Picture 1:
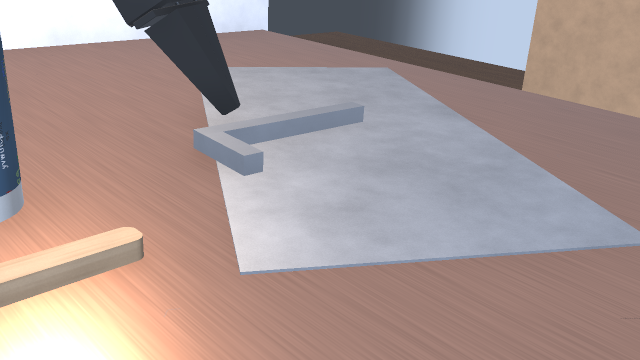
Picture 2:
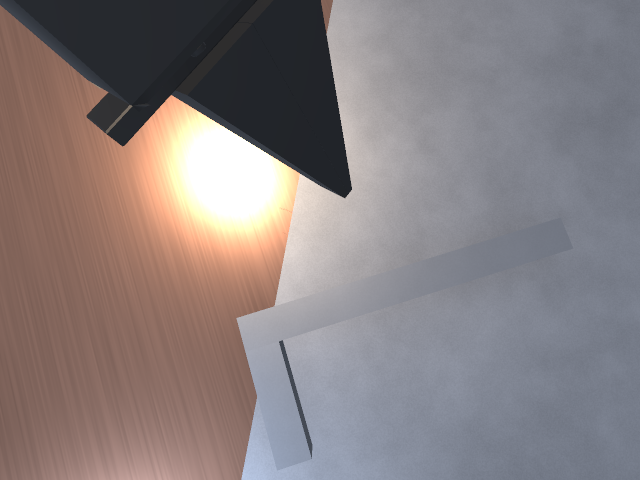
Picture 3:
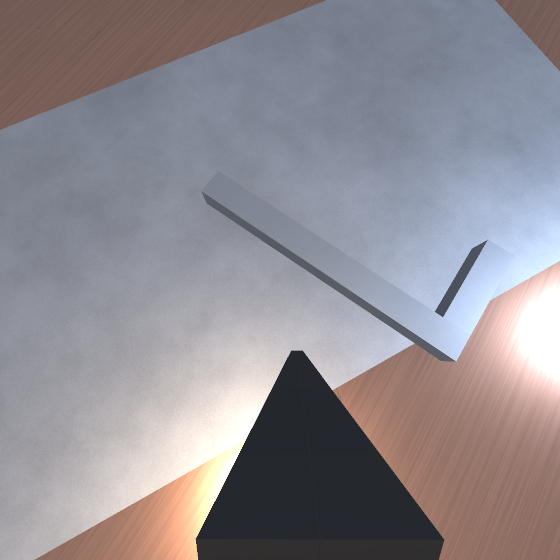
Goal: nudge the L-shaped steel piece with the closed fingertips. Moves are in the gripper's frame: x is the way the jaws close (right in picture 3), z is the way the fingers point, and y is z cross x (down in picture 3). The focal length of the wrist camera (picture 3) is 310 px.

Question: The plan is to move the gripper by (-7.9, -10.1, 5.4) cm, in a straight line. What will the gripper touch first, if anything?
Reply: Nothing

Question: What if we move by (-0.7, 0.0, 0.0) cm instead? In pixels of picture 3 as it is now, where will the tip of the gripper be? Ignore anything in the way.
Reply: (283, 363)

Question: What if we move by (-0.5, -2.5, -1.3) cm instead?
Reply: (288, 335)

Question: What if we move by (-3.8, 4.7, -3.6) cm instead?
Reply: (217, 492)
